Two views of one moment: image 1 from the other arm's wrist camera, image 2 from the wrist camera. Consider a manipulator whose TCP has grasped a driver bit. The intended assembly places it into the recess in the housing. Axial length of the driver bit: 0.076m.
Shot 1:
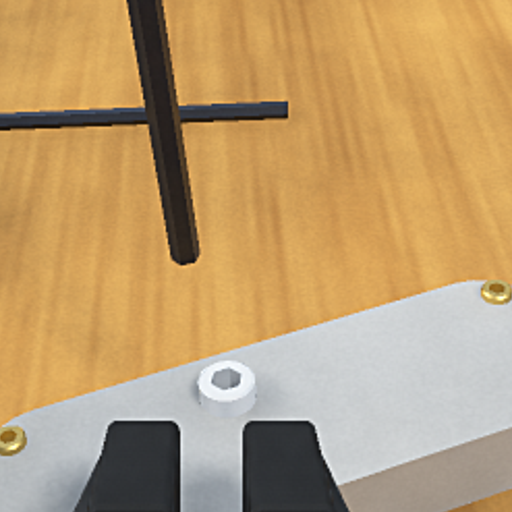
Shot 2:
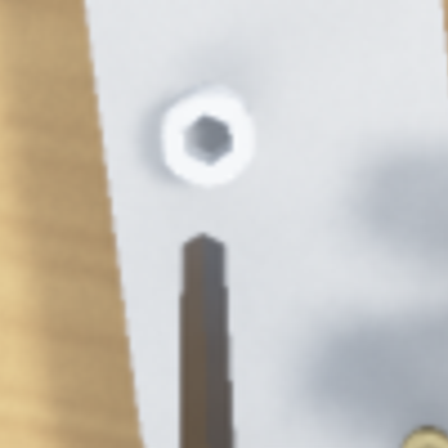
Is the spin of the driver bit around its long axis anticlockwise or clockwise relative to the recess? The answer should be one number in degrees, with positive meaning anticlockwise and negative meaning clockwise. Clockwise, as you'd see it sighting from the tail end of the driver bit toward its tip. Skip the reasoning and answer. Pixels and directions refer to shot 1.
-7

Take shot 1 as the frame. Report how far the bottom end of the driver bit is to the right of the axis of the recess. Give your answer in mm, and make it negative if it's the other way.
-3.9

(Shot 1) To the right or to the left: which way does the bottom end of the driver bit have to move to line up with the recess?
Right

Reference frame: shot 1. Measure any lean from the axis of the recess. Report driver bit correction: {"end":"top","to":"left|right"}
{"end":"top","to":"right"}

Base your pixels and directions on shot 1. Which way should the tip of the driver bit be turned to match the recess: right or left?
Left

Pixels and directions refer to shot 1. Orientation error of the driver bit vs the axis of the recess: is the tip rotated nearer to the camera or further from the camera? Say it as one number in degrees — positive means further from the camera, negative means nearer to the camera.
1
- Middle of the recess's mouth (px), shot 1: (226, 378)
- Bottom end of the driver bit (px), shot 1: (185, 257)
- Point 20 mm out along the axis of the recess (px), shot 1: (216, 275)
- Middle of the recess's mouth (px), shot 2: (207, 139)
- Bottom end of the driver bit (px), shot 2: (203, 255)
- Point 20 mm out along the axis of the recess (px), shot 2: (207, 196)
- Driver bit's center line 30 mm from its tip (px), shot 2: (205, 391)
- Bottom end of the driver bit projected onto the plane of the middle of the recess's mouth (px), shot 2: (203, 182)
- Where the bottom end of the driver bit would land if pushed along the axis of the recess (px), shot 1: (200, 382)

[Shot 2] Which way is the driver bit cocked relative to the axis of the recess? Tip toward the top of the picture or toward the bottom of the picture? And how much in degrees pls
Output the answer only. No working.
Up, 2°

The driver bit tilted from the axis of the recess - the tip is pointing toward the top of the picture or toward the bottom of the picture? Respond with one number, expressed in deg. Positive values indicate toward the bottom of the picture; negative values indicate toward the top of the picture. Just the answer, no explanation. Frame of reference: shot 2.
-2
